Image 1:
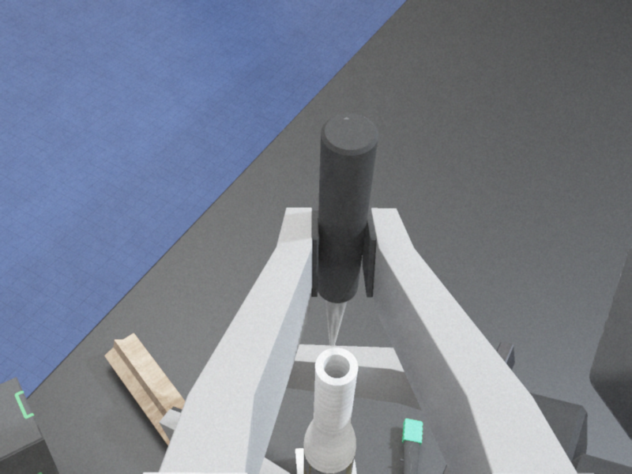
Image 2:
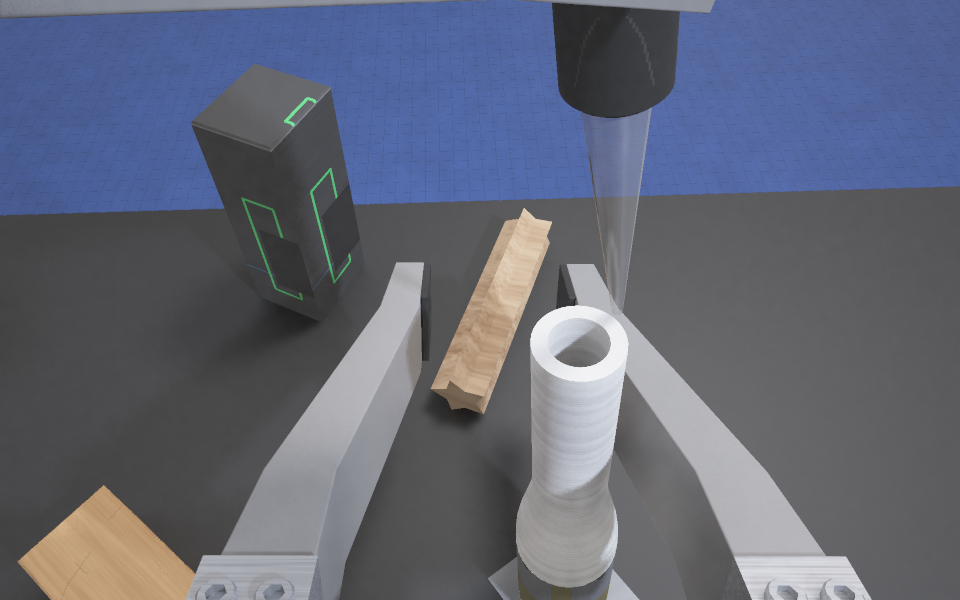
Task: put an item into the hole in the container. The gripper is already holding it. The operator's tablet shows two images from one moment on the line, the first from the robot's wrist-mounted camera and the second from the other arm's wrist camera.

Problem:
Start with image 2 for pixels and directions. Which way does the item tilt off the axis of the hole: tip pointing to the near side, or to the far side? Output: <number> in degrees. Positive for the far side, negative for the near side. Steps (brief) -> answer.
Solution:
If it were straight, the item would be seen about 41° from end-on
It's seen about 38° from end-on
Its tail end leans 41 - 38 = 3° to the near side, so its tip points to the far side
Answer: 3
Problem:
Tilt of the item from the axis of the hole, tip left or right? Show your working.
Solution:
Tip at [617, 311]
50 mm back along its center line: [615, 71]
If it were straight, that would be at [648, 57]
The difference has a component of 31.5 px left
At about 7.93 px/mm, that's 31.5 / 7.93 = 4.0 mm
Its tail end leans asin(4.0 / 50) = 5° that way, so its tip points right
Answer: right
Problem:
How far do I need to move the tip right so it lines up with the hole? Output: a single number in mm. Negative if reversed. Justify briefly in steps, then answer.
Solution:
Tip at [617, 311], hole at [578, 341]
Gap along the axis ≈ 0.7 mm
Pushed straight in, it lands at [616, 313]
Its miss has a component of 35.1 px right
Scale that way ≈ 5.67 px/mm
Offset = 35.1 / 5.67 = 6.2 mm
Answer: -6.2
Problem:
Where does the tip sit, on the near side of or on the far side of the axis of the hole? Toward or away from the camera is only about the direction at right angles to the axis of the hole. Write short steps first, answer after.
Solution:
Image 2: tip at [617, 311], hole at [578, 341]
Image 1: tip at [332, 344], hole at [336, 366]
Let g be the gap along the axis, d the offset away from image 2's camera, and s the offset to the right in image 2
s ≈ 6.2 mm
In image 2 it looks 6.1 mm out along the axis: 0.62 g + 0.78 d - 0.03 s = 6.1
In image 1 it looks -2.6 mm across the axis (right is positive): -0.82 d + 0.58 s = -2.6
Solving: g = 0.6 mm, d = 7.6 mm
Answer: far side
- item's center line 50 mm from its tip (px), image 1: [337, 282]
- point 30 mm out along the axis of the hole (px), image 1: [340, 325]
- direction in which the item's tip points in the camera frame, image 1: [-0.02, 0.57, 0.82]
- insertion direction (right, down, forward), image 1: [-0.02, 0.65, 0.76]
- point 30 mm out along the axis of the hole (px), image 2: [587, 213]
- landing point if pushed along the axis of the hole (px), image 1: [332, 345]
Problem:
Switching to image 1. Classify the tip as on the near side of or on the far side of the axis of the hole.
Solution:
far side
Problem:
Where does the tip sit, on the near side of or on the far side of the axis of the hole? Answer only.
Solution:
far side
